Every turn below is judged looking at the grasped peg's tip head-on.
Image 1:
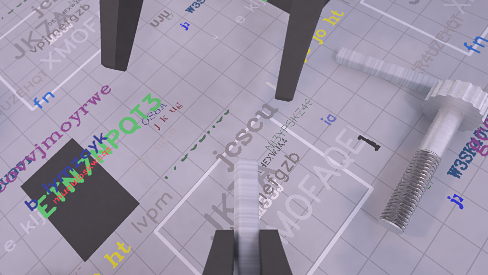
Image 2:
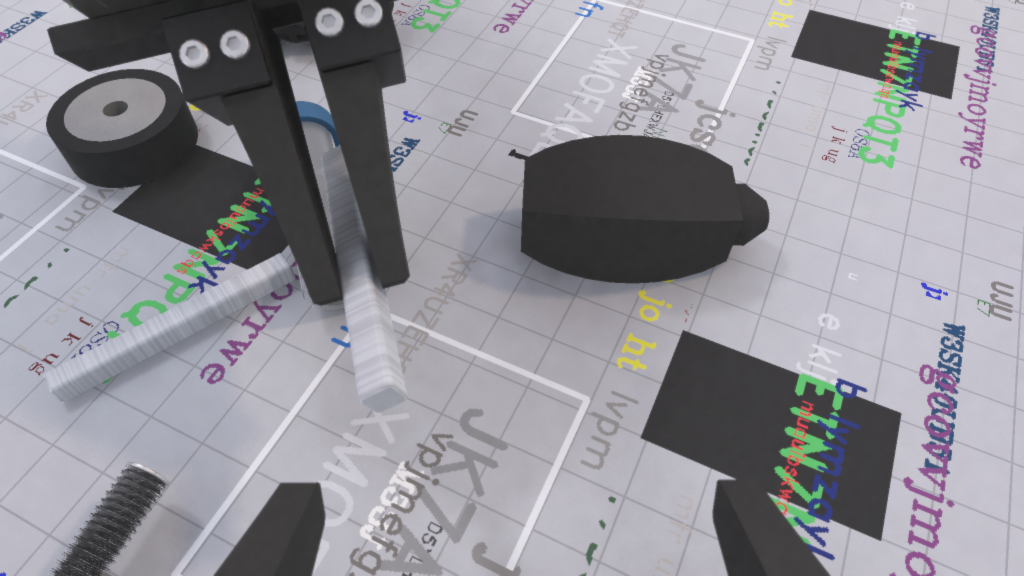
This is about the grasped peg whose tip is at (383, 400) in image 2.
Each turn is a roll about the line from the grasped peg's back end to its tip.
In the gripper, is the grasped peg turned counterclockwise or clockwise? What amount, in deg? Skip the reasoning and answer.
17° counterclockwise
